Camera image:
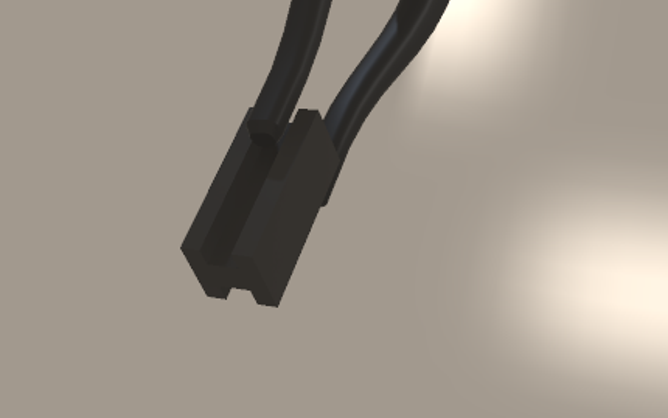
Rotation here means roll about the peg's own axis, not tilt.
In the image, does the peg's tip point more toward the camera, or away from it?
Toward
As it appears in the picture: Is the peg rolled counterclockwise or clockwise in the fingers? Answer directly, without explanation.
Clockwise
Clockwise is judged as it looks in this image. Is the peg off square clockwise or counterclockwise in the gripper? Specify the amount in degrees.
7° clockwise
